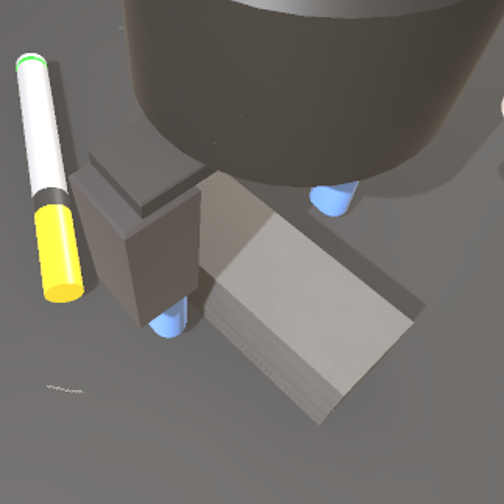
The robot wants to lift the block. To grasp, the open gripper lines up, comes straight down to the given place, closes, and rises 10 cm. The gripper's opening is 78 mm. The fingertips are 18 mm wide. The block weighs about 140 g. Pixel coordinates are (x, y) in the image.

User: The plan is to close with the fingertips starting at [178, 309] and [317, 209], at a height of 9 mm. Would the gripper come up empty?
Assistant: No.
